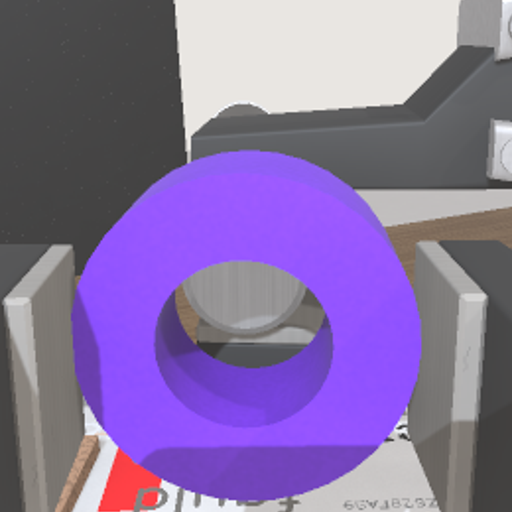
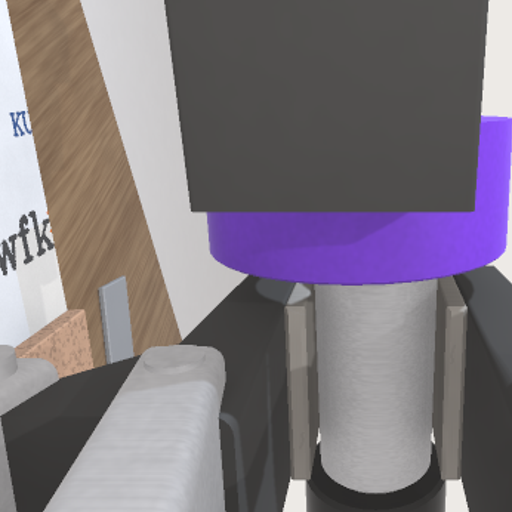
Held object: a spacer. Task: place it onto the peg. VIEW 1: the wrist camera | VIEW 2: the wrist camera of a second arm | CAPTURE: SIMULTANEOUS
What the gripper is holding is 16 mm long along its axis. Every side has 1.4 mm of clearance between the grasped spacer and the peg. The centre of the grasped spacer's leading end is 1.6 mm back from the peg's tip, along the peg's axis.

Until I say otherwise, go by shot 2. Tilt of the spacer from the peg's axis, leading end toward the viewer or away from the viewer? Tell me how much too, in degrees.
toward, 4 deg
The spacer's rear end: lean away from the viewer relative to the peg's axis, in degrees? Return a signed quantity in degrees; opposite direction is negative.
4
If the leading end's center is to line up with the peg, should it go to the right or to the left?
right
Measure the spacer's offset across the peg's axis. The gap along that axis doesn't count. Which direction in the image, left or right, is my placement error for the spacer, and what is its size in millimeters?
Left, 2 mm
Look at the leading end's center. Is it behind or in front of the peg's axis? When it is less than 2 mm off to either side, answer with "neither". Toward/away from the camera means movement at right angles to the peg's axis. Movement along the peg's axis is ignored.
neither
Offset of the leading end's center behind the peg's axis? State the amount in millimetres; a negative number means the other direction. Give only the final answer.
-1
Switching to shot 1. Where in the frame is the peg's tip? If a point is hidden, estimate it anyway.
(244, 277)
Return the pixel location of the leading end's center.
(250, 298)
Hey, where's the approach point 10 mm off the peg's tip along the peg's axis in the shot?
(245, 303)
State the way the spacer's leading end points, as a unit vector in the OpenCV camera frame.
[0.07, -0.26, 0.96]
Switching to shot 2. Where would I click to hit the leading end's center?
(359, 241)
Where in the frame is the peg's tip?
(375, 251)
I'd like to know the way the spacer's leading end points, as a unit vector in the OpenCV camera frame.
[0.01, 0.97, 0.26]
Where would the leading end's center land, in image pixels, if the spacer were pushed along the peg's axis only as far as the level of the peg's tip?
(359, 253)
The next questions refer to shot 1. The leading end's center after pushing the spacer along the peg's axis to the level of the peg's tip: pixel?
(250, 293)
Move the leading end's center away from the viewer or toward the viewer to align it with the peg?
toward
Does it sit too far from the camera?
Yes.
